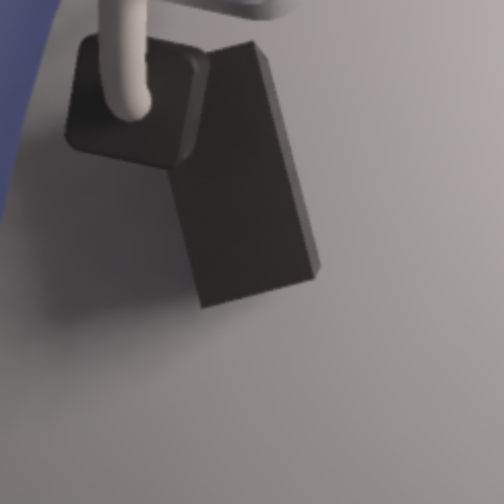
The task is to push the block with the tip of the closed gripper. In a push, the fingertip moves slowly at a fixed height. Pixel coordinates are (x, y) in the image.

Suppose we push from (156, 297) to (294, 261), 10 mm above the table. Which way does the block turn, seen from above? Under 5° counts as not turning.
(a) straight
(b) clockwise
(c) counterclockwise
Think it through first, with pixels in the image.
In the image, it goes mostly right.
The center of mass is at (237, 174). Projected to the push's height, it's at (243, 174).
The push's line passes below the center of mass.
Pushing right, below the center of mass, turns it counterclockwise.
Answer: c
